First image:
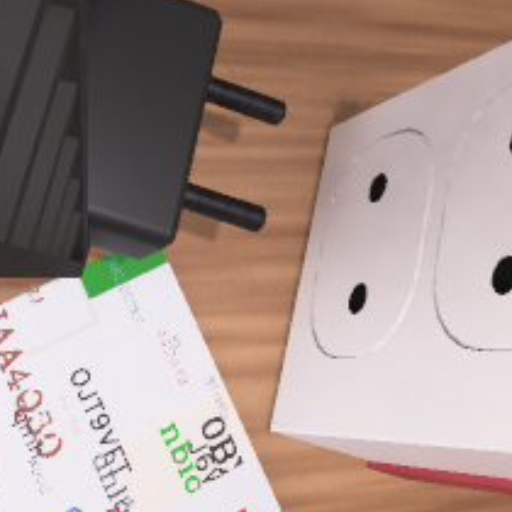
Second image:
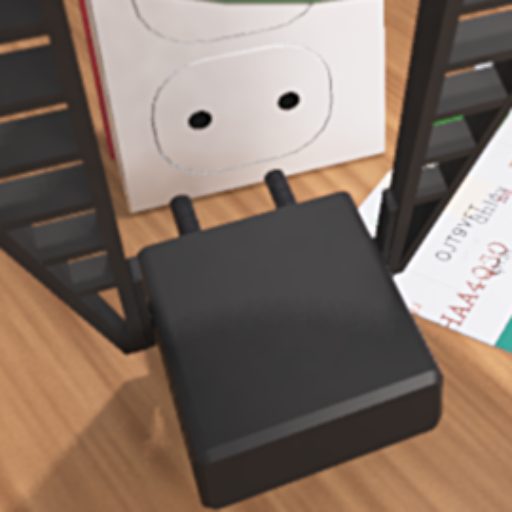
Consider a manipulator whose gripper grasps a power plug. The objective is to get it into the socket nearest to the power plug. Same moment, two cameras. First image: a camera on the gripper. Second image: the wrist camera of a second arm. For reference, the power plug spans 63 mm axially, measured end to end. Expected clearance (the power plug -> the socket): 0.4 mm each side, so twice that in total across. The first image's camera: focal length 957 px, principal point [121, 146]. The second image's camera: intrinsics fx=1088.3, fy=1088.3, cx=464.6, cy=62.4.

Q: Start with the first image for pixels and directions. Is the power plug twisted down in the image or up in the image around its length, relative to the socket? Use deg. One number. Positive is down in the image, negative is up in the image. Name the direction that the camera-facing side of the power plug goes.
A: -1

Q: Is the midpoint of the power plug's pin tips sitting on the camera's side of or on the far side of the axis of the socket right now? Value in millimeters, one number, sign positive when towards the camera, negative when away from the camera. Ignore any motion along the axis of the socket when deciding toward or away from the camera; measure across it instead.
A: -7

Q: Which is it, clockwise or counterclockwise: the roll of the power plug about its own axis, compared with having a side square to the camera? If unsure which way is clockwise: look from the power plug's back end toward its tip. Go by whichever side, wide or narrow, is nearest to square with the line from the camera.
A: Counterclockwise

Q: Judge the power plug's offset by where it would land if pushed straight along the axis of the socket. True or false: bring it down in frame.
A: True

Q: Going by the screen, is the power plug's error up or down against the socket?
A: The error is up on the screen.
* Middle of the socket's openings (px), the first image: [368, 242]
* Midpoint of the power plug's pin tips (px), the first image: [271, 166]
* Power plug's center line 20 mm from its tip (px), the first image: [160, 128]
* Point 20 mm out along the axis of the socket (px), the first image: [259, 202]
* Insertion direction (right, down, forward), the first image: [0.91, 0.33, 0.23]
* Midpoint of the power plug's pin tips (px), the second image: [227, 187]
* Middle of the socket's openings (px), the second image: [245, 110]
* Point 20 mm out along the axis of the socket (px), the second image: [269, 169]
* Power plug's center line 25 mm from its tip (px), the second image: [261, 276]
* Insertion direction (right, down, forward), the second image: [-0.39, -0.55, 0.74]
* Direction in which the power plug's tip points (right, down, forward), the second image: [-0.41, -0.57, 0.71]
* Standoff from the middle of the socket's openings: 17 mm
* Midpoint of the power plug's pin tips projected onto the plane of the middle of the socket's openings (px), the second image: [208, 135]
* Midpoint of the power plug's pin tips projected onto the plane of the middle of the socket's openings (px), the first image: [361, 200]
